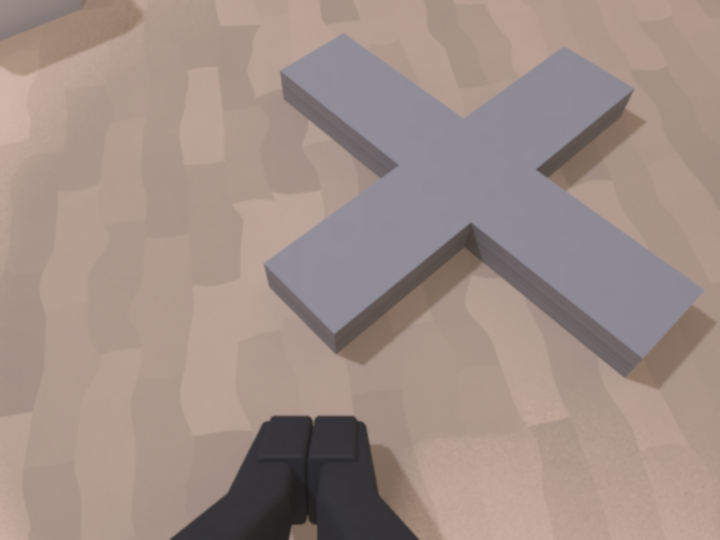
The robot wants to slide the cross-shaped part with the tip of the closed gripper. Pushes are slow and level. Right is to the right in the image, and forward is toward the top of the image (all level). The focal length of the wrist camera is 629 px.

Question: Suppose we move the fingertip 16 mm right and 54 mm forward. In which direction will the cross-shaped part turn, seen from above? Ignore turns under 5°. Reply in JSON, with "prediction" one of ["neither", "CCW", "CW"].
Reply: {"prediction": "CW"}

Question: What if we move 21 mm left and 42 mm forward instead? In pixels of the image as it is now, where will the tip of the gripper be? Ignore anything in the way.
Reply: (239, 288)
